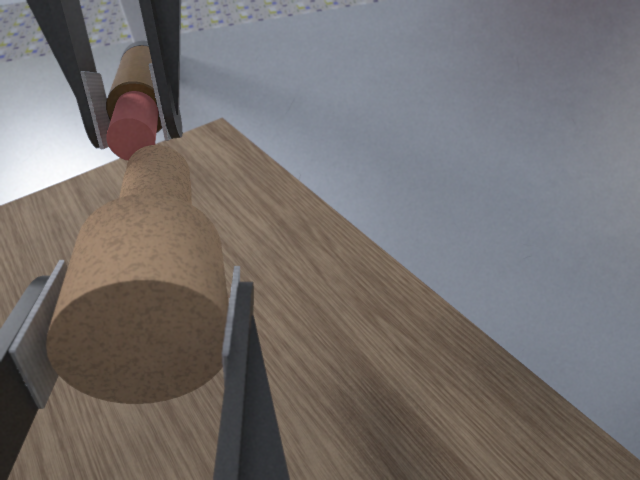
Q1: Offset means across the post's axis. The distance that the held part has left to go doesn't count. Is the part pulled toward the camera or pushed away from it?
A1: pushed
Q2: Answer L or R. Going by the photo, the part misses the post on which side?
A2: R
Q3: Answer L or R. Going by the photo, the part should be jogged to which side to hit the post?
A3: L
